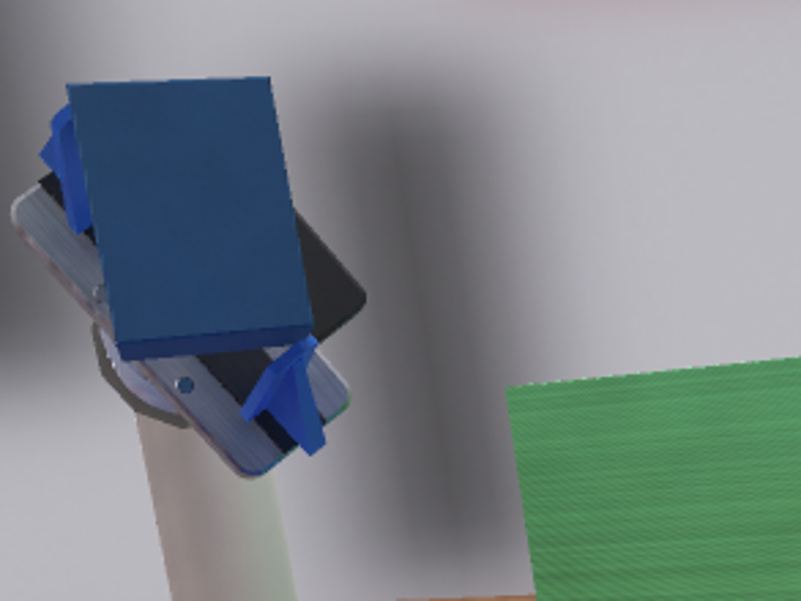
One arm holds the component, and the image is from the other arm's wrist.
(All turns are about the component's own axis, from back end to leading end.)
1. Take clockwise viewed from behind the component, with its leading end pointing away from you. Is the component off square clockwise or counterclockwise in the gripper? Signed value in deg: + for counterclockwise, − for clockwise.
32

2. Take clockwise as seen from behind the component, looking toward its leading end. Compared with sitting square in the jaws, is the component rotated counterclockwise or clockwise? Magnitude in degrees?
32 degrees counterclockwise

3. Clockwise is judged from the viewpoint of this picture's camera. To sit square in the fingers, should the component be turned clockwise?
No

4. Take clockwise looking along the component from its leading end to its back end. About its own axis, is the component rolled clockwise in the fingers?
Yes

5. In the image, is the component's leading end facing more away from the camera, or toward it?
Toward
